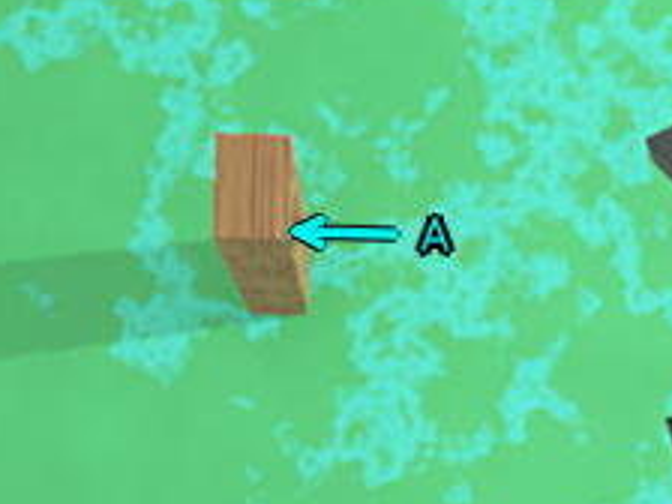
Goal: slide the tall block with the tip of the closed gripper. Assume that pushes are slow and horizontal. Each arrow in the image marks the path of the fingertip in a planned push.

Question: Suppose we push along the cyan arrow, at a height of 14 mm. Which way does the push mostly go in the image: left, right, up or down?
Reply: left

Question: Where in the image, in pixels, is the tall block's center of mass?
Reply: (267, 236)

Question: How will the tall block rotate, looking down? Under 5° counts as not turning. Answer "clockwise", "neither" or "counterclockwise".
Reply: counterclockwise
